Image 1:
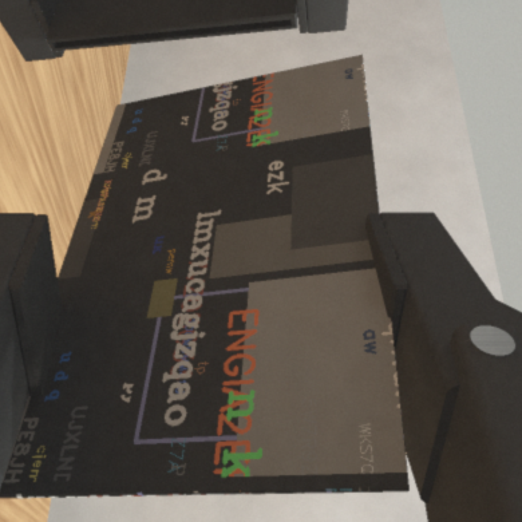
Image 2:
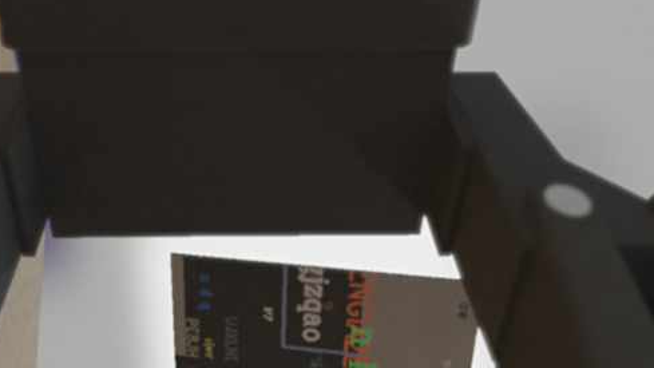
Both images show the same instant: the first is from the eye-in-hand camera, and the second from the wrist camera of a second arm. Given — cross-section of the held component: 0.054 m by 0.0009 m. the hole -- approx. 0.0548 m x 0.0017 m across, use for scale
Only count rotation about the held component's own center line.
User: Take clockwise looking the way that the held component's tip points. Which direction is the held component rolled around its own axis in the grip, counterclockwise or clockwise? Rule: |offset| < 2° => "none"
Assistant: counterclockwise
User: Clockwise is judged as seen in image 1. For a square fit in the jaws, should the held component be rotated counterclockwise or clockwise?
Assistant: clockwise
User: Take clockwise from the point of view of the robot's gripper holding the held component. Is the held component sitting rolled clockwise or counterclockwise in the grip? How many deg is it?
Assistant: 18° counterclockwise
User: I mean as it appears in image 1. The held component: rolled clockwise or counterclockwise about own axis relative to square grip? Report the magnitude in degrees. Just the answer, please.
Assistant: 18° counterclockwise
